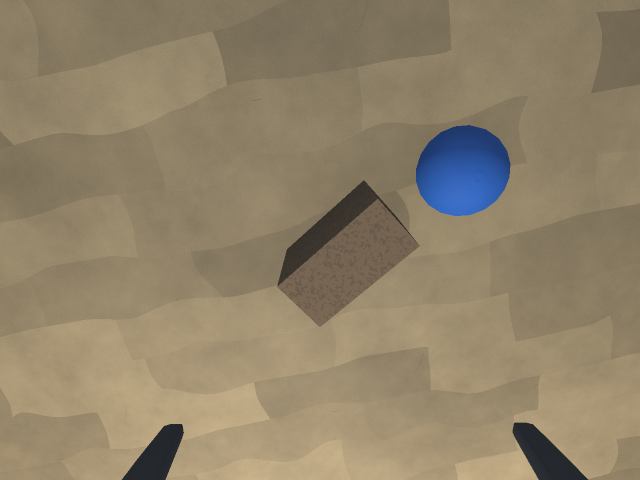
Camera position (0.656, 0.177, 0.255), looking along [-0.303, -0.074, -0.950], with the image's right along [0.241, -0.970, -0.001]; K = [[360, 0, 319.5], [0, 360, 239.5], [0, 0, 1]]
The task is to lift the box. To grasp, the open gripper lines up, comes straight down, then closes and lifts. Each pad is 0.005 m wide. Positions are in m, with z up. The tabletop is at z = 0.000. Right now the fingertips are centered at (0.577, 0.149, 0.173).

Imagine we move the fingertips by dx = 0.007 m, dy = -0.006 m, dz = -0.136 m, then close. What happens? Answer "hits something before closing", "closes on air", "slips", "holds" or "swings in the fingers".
holds

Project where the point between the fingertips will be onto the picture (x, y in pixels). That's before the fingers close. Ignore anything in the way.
(343, 249)
